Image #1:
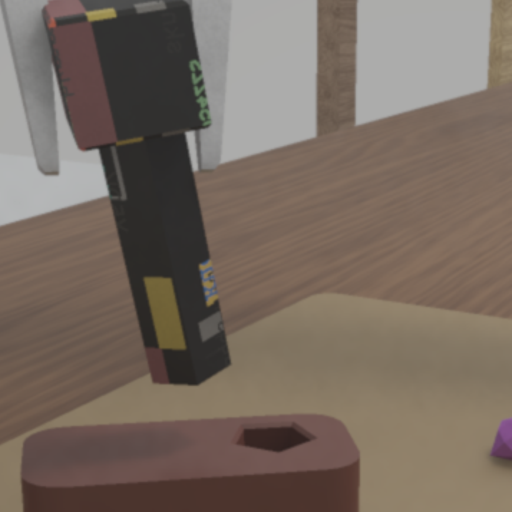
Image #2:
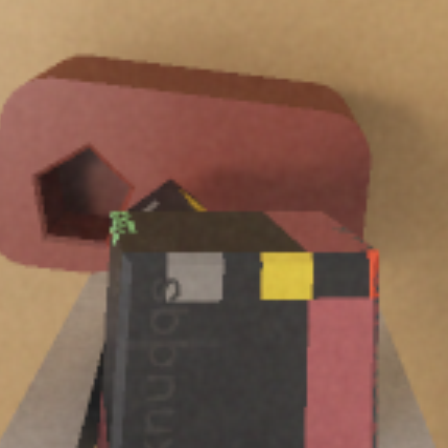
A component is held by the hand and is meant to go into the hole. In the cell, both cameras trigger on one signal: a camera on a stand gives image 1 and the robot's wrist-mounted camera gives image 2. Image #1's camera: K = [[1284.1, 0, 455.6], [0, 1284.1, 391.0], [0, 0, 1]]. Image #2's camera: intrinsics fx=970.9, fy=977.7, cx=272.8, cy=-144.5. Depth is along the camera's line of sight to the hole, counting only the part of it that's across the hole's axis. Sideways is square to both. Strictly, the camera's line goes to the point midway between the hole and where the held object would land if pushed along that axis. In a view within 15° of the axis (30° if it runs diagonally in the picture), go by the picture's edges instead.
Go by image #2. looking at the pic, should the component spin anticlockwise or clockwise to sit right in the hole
clockwise
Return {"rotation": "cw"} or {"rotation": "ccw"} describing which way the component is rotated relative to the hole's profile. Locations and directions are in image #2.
{"rotation": "ccw"}
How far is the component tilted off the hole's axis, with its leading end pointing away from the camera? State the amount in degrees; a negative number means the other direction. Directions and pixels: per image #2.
9.4
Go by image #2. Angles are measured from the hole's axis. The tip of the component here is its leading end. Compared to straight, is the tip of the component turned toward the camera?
No
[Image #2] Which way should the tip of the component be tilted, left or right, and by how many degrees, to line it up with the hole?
Right, 7.3 degrees
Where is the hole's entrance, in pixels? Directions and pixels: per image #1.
(272, 435)
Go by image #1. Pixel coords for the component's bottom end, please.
(190, 368)
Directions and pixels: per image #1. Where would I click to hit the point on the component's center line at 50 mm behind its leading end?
(147, 171)
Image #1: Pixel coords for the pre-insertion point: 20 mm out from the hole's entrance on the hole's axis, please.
(272, 360)
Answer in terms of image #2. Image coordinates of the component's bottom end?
(167, 233)
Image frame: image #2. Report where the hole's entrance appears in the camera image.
(81, 199)
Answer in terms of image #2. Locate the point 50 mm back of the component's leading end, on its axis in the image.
(202, 303)
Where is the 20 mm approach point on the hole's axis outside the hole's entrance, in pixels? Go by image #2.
(62, 226)
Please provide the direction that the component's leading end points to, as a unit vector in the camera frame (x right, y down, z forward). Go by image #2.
[-0.20, 0.18, 0.96]
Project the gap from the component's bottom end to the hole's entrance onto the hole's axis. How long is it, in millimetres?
18.9 mm
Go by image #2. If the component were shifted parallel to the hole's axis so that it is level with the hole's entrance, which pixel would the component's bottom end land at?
(175, 207)
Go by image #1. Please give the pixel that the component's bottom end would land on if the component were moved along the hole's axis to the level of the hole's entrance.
(192, 441)
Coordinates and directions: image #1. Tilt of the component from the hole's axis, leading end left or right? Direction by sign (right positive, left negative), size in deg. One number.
9.2
